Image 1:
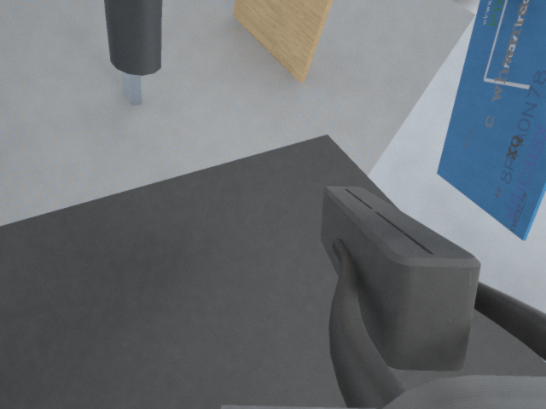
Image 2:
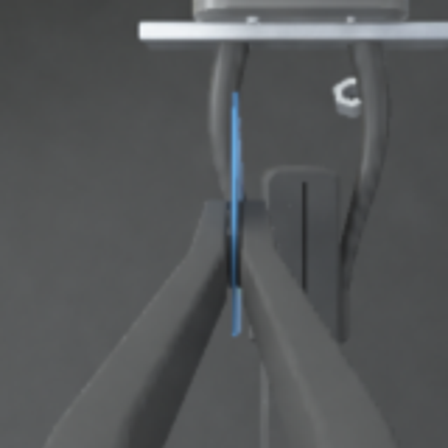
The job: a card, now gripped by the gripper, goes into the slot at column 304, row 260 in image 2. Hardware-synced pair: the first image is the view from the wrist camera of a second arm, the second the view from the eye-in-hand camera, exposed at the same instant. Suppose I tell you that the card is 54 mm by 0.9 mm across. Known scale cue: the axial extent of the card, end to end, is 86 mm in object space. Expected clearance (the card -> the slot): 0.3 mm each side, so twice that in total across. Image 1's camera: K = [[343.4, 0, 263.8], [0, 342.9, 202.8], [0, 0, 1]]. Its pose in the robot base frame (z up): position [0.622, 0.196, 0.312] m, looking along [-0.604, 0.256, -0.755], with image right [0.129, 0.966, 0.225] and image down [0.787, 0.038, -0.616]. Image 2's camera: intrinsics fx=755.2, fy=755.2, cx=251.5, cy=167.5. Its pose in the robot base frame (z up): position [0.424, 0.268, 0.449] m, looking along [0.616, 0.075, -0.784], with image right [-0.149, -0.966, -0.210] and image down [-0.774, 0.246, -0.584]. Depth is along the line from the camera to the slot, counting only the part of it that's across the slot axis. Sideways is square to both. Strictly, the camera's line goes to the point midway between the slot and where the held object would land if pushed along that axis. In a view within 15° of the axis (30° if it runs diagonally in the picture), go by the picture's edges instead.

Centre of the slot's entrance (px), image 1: [397, 228]
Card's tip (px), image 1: [472, 200]
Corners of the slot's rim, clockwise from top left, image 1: [374, 211], [377, 212], [433, 253], [428, 253]
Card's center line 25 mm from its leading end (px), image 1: [493, 129]
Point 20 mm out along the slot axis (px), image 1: [403, 175]
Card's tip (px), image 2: [240, 246]
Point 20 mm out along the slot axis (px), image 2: [308, 269]
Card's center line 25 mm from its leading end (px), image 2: [239, 238]
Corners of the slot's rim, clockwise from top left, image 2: [302, 184], [306, 184], [306, 335], [302, 335]
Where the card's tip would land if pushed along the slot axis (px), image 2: [240, 241]
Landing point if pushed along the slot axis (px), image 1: [466, 235]
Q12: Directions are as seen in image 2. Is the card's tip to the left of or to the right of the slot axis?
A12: Left
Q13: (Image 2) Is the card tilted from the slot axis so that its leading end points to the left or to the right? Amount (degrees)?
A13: 0°
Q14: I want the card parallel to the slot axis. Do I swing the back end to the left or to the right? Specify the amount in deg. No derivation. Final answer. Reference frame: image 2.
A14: 0°
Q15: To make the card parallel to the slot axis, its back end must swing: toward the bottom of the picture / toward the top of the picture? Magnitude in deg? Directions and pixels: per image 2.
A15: 13° down
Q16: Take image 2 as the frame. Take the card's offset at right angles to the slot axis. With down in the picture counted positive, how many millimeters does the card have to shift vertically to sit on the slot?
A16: 6.4 mm
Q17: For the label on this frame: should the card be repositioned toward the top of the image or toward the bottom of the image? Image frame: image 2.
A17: Bottom
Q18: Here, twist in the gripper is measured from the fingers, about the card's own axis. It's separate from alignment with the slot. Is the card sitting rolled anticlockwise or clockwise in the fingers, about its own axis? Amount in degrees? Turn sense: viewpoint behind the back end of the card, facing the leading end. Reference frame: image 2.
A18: 0°
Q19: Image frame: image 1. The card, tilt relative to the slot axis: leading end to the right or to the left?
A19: Left
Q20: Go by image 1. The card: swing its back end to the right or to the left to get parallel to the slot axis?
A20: Left
